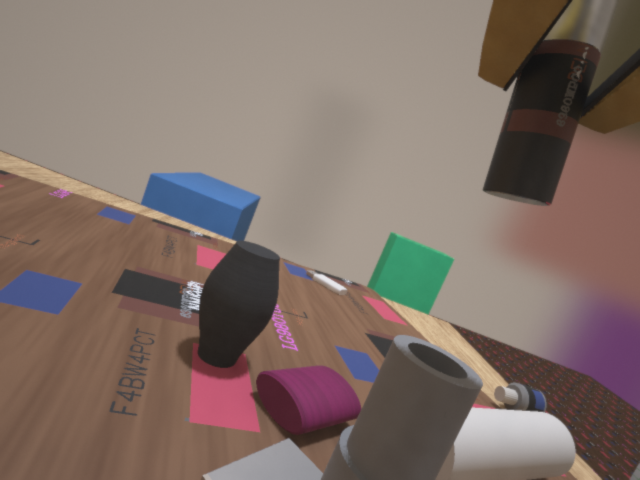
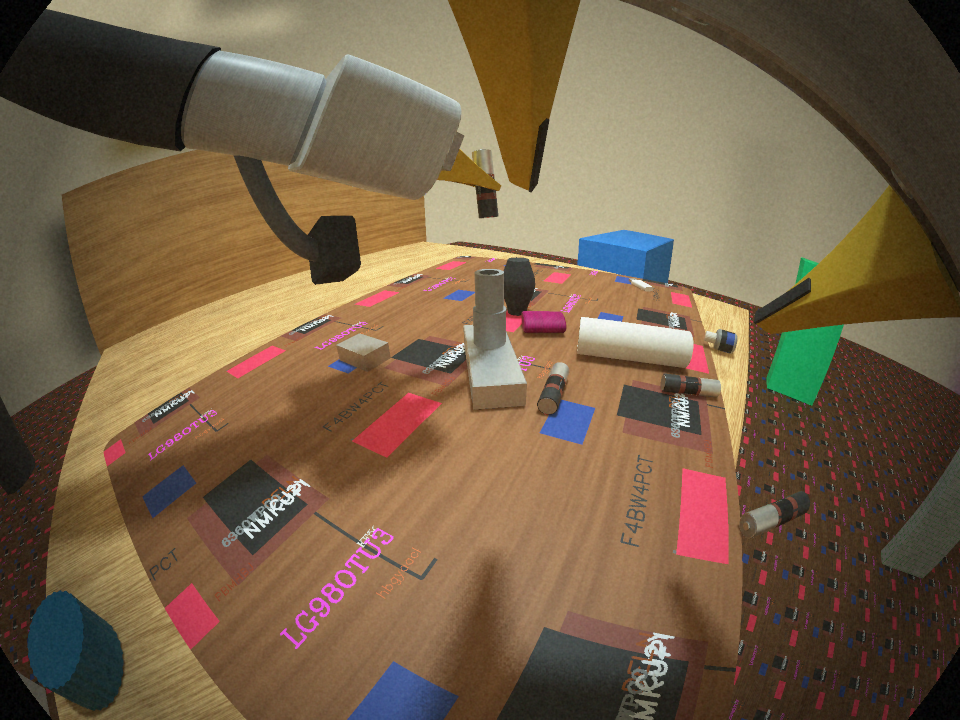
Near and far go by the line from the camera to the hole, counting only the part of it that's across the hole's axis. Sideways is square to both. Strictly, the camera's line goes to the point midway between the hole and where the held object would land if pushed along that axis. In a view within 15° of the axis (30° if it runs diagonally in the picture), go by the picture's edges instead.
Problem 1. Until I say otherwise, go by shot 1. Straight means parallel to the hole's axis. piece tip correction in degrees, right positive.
-8

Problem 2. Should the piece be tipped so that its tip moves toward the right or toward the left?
Its tip should move toward the left.

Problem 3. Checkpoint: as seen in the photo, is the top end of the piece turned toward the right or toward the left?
left
